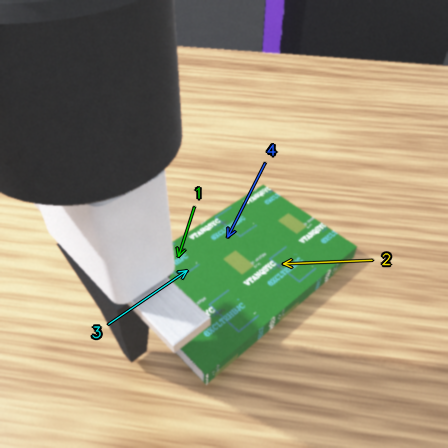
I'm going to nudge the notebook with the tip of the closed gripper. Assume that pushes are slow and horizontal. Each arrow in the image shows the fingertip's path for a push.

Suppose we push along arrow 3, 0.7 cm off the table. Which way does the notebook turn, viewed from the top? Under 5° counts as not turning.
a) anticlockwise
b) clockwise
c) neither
b

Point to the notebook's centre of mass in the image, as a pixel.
(239, 267)
